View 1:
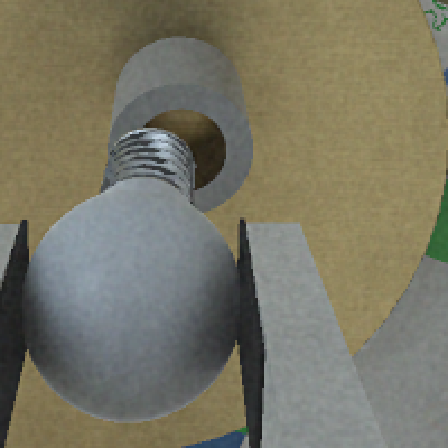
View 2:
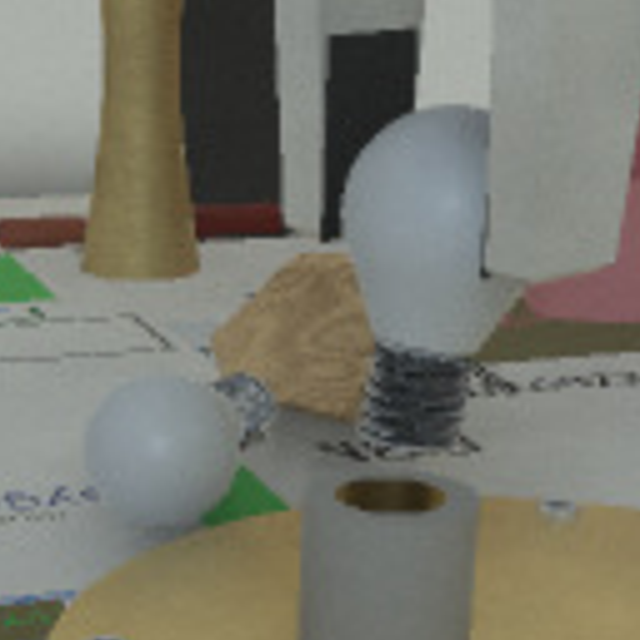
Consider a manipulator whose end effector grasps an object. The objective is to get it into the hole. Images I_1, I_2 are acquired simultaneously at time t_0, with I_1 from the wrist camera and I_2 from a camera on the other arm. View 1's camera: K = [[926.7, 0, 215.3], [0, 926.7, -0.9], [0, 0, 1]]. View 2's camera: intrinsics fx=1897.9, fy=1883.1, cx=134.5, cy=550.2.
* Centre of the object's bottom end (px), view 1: (151, 163)
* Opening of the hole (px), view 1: (180, 151)
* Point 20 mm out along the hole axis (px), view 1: (182, 223)
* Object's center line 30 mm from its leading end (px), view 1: (129, 326)
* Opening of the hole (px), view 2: (390, 495)
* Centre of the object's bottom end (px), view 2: (406, 441)
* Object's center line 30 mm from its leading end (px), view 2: (455, 180)
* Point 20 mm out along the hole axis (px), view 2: (399, 331)
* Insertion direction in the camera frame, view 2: [0.00, 0.93, 0.36]
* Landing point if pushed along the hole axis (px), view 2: (402, 508)
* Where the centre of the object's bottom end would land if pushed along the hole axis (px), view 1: (152, 136)
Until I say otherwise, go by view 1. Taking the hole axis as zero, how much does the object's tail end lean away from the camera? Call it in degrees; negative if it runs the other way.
7.2
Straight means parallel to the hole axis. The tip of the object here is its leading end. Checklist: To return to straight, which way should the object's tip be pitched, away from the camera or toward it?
The tip should be pitched 7.2° away from the camera.
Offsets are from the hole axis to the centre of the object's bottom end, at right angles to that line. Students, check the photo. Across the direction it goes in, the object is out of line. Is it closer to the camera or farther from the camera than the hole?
Closer
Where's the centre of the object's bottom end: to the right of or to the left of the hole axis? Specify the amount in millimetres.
Left, 4.0 mm
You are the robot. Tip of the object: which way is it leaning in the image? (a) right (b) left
a
